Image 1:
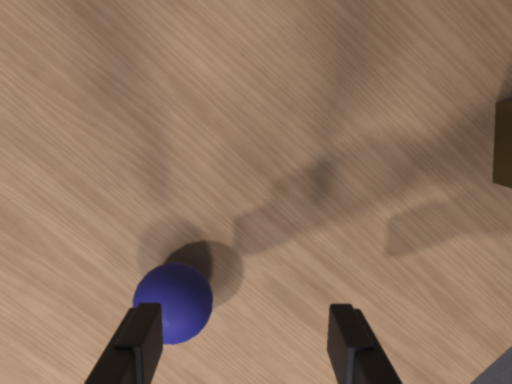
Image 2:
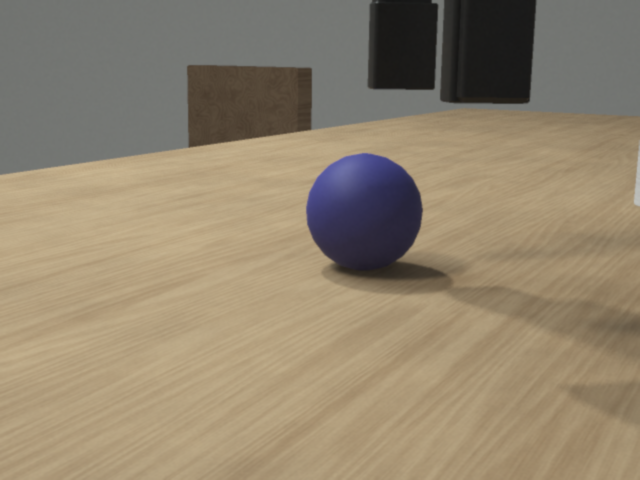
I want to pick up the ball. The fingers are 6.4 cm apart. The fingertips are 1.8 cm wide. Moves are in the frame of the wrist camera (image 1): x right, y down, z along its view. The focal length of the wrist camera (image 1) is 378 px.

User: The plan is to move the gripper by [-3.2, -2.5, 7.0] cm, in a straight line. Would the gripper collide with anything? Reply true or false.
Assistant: true

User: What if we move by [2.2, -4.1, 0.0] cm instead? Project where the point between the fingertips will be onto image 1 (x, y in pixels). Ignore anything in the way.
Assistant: [303, 220]

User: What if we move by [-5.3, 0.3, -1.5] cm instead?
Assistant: [92, 352]

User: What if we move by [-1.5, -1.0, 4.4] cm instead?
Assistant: [217, 276]

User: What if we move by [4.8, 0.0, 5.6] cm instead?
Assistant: [338, 289]

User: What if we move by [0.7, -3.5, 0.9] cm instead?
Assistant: [262, 234]

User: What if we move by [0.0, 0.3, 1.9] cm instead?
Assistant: [246, 319]
